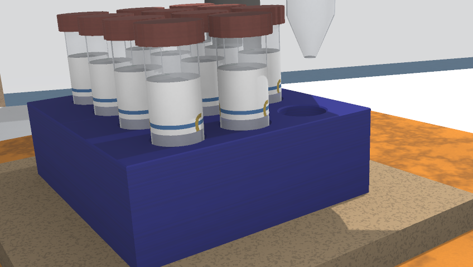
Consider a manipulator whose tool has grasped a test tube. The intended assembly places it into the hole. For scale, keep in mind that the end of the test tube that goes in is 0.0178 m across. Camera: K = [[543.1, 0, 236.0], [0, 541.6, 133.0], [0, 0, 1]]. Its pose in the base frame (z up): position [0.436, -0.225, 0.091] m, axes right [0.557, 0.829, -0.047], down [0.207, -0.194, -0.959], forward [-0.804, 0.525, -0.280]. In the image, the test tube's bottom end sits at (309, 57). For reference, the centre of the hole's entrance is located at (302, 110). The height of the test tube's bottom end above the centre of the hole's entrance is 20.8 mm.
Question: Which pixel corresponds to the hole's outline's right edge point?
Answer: (326, 109)

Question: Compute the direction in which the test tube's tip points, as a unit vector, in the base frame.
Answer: [-0.09, 0.05, -0.99]

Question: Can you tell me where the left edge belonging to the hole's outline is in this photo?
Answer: (278, 110)

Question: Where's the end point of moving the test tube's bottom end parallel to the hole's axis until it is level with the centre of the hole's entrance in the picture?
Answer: (310, 110)

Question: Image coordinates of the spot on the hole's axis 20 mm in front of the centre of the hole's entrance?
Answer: (301, 59)

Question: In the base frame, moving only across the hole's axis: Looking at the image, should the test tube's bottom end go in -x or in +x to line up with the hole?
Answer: -x

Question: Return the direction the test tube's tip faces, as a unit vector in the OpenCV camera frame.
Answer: [0.04, 0.92, 0.38]

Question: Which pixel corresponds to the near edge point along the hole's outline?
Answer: (302, 116)

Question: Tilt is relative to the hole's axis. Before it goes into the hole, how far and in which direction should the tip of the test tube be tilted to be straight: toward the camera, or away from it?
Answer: 5.9° toward the camera

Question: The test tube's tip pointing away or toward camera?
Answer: away

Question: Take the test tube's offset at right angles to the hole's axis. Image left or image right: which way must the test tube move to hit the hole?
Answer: Image left

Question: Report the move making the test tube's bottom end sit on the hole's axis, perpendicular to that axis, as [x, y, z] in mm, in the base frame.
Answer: [-2.3, -2.1, 0.0]

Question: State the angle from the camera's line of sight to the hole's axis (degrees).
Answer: 76.0 degrees

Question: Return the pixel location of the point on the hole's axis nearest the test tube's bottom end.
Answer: (301, 57)

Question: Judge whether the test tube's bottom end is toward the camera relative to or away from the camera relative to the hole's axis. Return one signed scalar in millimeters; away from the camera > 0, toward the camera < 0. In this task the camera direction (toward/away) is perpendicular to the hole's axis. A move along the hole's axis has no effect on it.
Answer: -0.3

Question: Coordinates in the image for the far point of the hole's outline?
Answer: (302, 104)

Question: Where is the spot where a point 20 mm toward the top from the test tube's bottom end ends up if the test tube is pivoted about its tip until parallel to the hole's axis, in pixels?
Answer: (309, 3)

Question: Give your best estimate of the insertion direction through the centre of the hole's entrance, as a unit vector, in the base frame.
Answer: [0.00, 0.00, -1.00]
